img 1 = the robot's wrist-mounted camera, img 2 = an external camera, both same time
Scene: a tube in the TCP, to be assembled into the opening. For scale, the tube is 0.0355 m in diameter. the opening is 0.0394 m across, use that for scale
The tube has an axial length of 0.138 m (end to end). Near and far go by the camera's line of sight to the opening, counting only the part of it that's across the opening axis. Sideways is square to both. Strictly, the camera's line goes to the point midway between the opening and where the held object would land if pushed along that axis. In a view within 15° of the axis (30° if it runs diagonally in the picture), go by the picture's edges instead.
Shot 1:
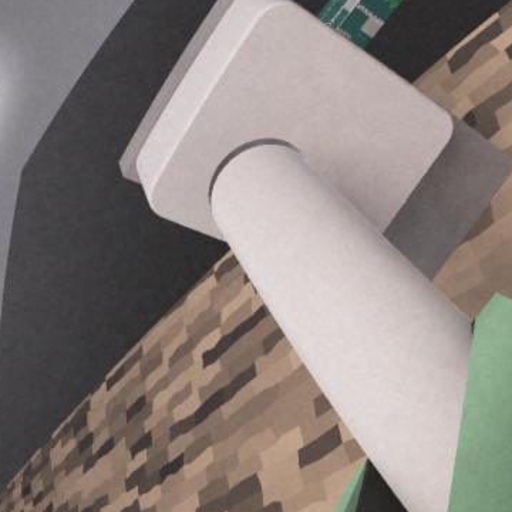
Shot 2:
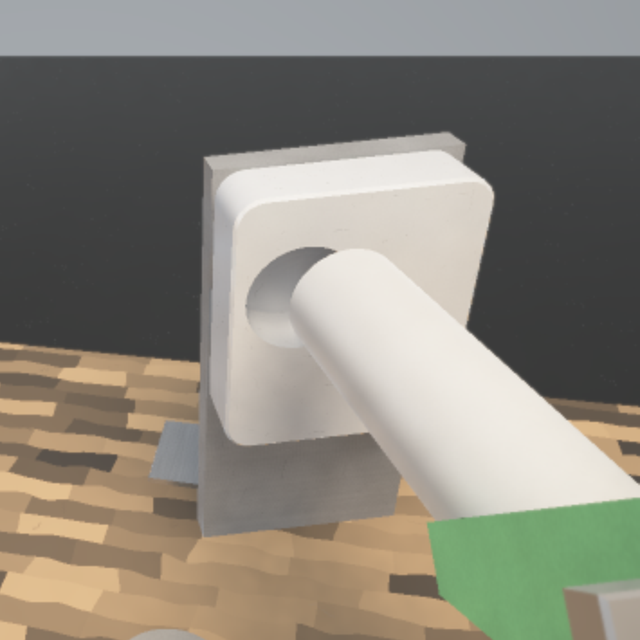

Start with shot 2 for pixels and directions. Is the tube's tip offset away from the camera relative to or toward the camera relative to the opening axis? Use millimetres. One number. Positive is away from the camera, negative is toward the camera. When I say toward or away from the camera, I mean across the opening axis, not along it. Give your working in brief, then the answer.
Shot 2: tip at [344, 301], opening at [302, 299]
Shot 1: tip at [263, 196], opening at [260, 188]
Let g be the gap along the axis, d the offset away from shot 2's camera, and s the offset to the right in shot 2
s ≈ 10.3 mm
In shot 2 it looks 7.5 mm out along the axis: 0.58 g + 0.81 d - 0.02 s = 7.5
In shot 1 it looks -0.7 mm across the axis (right is positive): 0.86 d + 0.51 s = -0.7
Solving: g = 23.0 mm, d = -6.9 mm
Answer: -6.9

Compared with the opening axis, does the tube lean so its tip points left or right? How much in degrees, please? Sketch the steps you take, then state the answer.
Tip at [344, 301]
50 mm back along its center line: [424, 389]
If it were straight, that would be at [414, 396]
The difference has a component of 12.2 px right
At about 4.05 px/mm, that's 12.2 / 4.05 = 3.0 mm
Its tail end leans asin(3.0 / 50) = 3° that way, so its tip points left
Answer: Left, 3°
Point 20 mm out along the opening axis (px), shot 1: [279, 215]
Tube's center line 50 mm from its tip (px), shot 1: [326, 275]
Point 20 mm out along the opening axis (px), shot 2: [322, 329]
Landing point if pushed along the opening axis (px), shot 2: [319, 267]
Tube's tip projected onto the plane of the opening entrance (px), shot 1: [242, 165]
